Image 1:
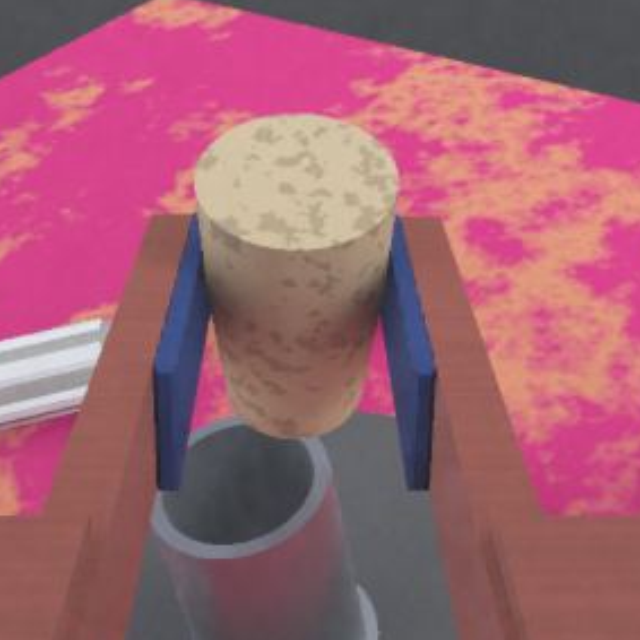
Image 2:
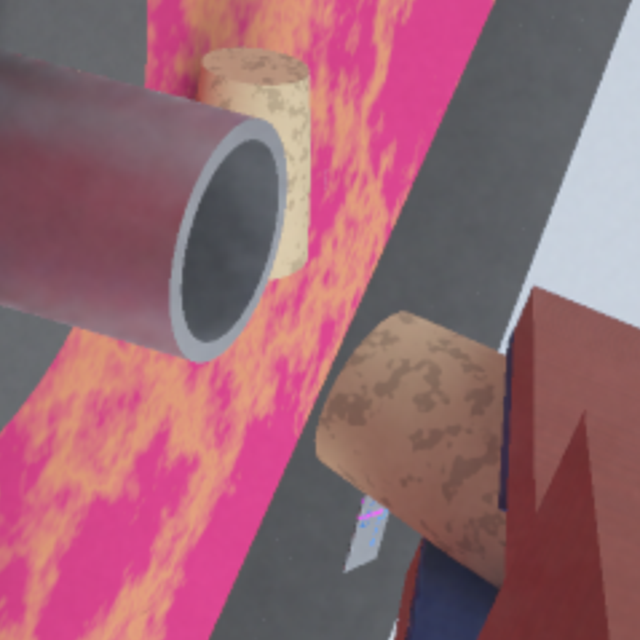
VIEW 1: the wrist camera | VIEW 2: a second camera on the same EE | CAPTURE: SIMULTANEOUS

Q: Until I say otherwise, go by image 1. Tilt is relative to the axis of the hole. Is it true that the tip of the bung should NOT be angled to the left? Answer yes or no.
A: yes
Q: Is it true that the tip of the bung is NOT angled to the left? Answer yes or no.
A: no
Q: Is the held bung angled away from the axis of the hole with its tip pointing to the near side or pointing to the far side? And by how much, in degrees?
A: far side, 12°
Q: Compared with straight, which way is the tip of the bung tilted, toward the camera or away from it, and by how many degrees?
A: Away from the camera, 12°
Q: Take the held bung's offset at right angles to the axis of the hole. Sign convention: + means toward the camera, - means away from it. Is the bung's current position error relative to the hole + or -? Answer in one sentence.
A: The error is +.
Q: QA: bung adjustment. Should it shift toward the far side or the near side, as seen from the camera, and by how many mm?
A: Far side, 2.8 mm
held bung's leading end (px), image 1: x=294, y=381
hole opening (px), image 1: x=237, y=480
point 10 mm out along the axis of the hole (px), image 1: x=223, y=431
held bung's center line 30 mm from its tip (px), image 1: x=296, y=221
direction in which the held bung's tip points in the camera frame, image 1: [-0.03, 0.75, 0.66]
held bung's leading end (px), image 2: x=368, y=388
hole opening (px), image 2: x=233, y=241
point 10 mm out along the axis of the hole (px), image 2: x=320, y=266
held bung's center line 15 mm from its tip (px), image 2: x=485, y=455
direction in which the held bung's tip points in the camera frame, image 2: [-0.86, -0.46, 0.23]
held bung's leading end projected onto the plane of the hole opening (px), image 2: x=214, y=343
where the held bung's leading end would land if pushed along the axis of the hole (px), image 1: x=316, y=473
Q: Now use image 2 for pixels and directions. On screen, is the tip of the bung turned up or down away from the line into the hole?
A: up
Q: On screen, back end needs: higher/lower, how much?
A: Higher, 13°
